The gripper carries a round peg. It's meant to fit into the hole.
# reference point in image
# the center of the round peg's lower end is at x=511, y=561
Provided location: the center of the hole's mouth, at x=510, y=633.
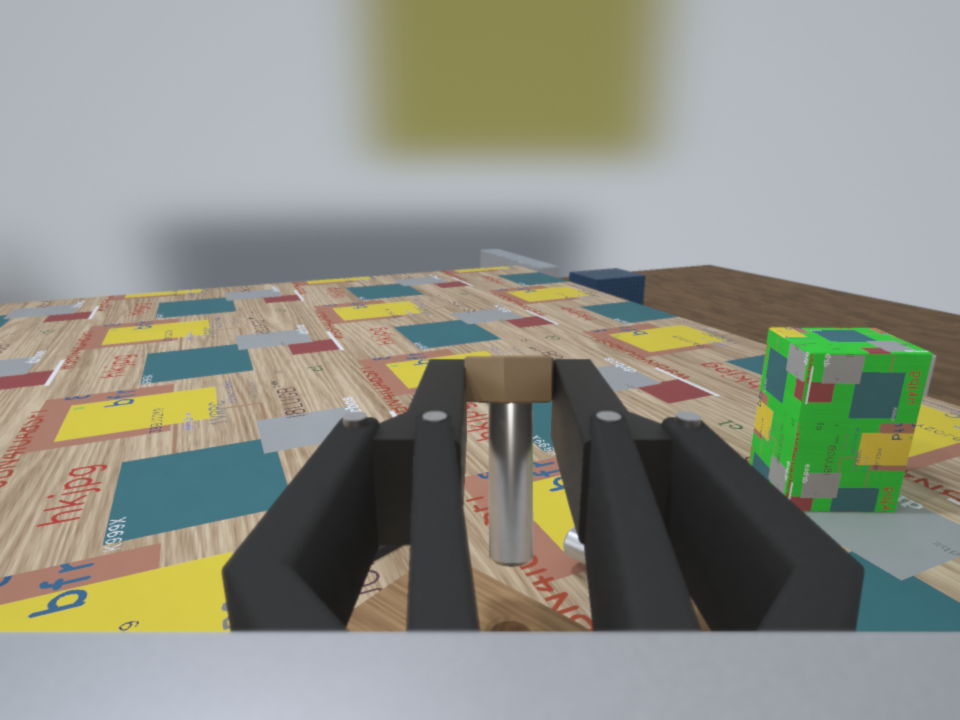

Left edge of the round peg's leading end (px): x=494, y=560
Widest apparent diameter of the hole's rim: 45 px
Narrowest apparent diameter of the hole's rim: 32 px
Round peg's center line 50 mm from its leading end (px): x=510, y=367
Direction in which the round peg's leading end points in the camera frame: [0.00, 1.00, -0.01]
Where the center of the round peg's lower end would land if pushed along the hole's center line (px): x=509, y=631
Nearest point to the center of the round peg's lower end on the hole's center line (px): x=512, y=562

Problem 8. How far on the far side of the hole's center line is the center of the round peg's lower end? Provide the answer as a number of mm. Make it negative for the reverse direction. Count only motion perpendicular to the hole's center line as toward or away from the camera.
0.7

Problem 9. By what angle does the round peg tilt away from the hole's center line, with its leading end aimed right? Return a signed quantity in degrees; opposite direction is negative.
1

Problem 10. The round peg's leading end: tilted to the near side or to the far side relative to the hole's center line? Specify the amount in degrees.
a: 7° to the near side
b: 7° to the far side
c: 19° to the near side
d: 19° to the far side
c

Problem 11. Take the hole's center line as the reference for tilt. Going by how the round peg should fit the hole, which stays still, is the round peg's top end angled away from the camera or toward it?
The top end is angled 19 degrees away from the camera.
